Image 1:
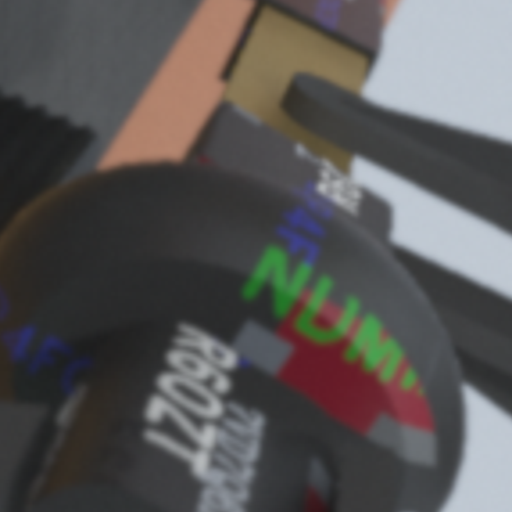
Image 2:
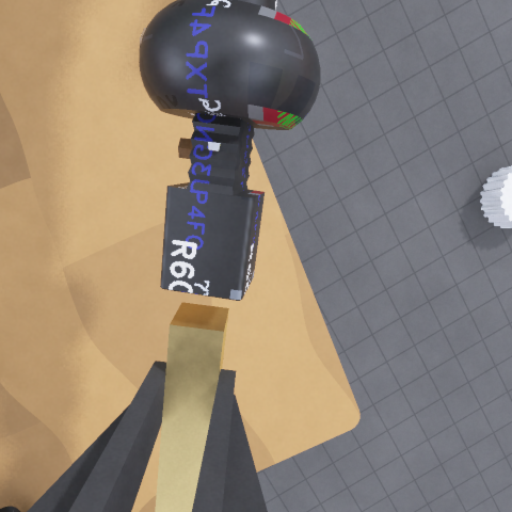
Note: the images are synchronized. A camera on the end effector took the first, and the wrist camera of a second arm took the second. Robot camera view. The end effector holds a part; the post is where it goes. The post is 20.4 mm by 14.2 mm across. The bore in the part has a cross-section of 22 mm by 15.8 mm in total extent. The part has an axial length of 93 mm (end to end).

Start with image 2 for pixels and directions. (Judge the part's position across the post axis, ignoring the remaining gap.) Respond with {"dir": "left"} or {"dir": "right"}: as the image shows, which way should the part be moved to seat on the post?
{"dir": "left"}
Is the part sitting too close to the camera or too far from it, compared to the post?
Too close
